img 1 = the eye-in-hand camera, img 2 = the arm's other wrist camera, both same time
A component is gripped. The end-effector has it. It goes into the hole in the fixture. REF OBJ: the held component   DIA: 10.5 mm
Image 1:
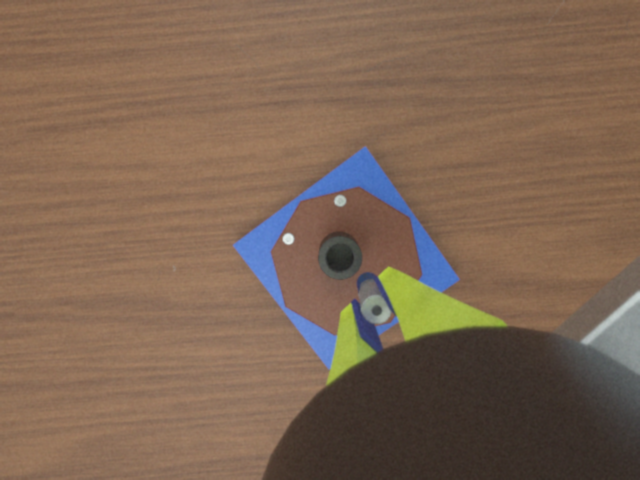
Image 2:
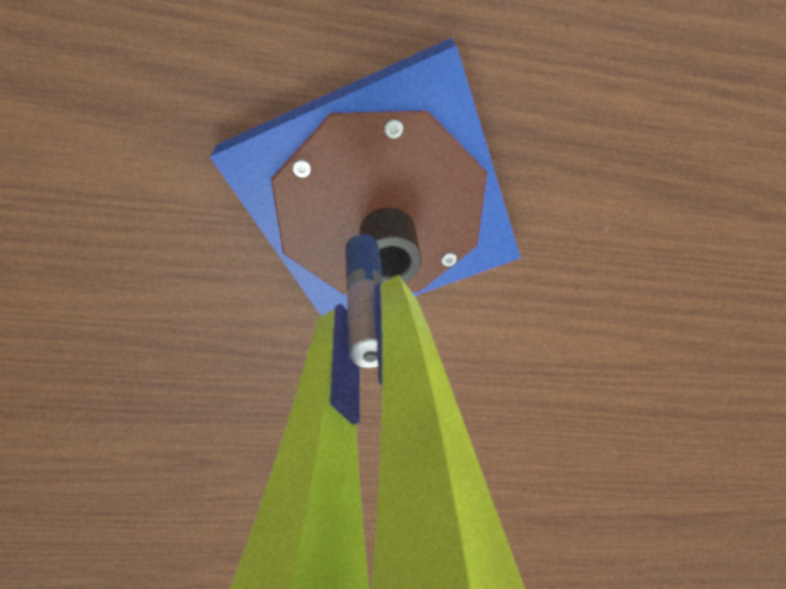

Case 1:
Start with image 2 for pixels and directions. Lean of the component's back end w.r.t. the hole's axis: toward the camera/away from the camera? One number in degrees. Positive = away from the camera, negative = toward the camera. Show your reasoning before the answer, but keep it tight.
If it were straight, the component would be seen about 35° from end-on
It's seen about 37° from end-on
Its back end leans 37 - 35 = 2° away from the camera, so its tip points toward the camera
So: 2
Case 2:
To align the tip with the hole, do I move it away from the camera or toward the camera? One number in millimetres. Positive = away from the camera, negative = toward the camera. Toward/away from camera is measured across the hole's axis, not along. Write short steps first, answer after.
Tip at [361, 247], hole at [391, 263]
Gap along the axis ≈ 8.3 mm
Pushed straight in, it lands at [361, 232]
Its miss has a component of 32.4 px toward the camera
Scale that way ≈ 2.48 px/mm
Offset = 32.4 / 2.48 = 13.1 mm
So: 13.1
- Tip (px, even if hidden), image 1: [368, 283]
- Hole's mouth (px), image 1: [340, 258]
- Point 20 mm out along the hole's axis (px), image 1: [341, 267]
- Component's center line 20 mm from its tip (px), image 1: [371, 293]
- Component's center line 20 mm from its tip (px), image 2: [365, 290]
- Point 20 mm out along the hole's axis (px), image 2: [395, 301]
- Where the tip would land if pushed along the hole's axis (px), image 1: [366, 278]
